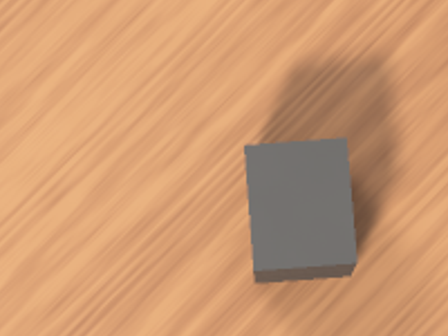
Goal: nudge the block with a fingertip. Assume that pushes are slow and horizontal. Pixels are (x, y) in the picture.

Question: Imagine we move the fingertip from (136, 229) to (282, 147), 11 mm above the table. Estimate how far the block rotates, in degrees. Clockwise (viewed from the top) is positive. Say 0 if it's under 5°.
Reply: 42
